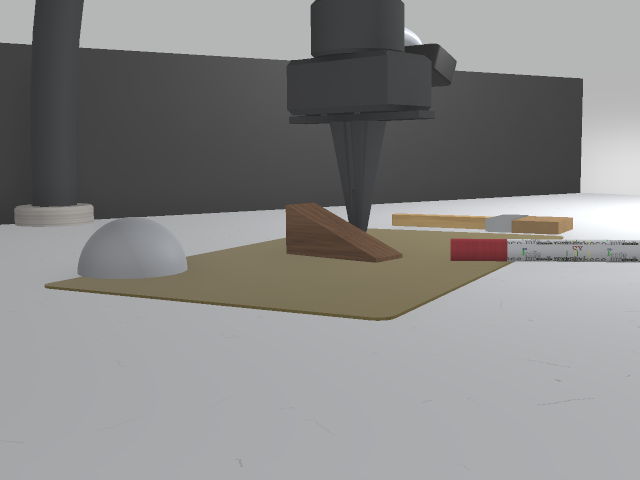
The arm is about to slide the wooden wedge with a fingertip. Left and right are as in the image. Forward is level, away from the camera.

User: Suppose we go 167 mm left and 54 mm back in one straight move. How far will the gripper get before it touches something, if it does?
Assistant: About 15 mm
